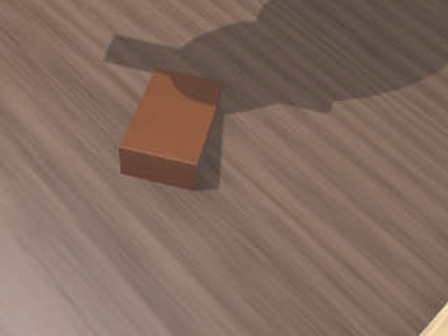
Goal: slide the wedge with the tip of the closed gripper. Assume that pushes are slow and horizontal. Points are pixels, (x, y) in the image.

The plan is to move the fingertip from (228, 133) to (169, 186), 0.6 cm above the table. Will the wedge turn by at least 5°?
Yes.
